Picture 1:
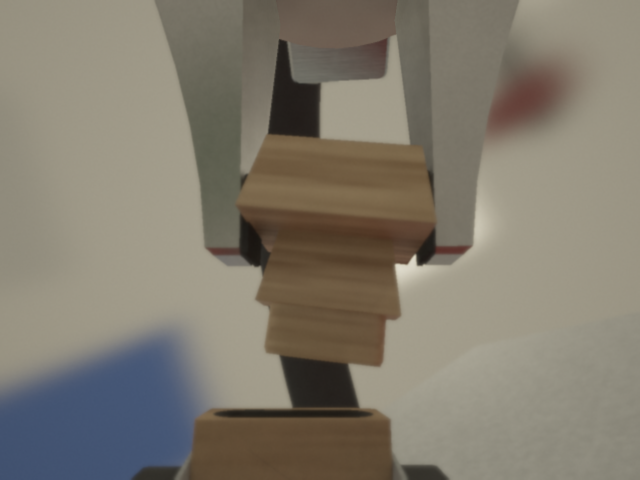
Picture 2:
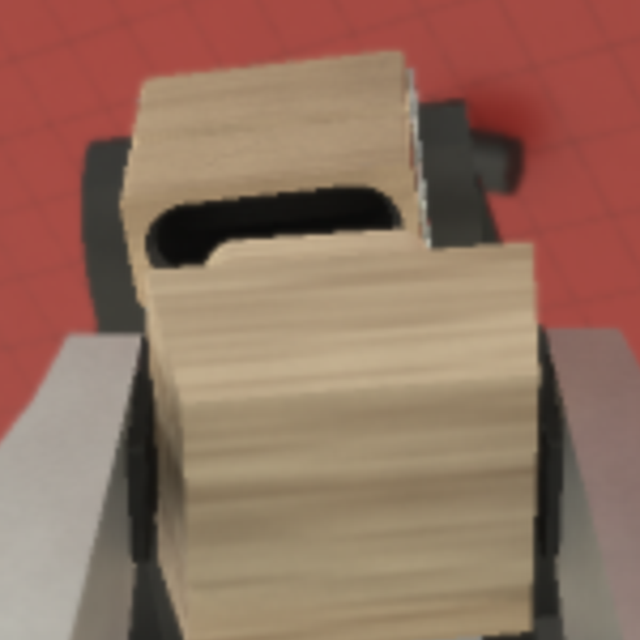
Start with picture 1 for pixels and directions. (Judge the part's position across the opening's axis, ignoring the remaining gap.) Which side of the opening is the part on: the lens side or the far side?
the far side
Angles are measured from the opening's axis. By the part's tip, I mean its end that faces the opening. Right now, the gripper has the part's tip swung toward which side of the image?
Left
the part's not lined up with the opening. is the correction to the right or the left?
to the left
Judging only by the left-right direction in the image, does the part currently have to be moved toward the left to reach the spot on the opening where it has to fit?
Yes
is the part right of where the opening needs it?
yes
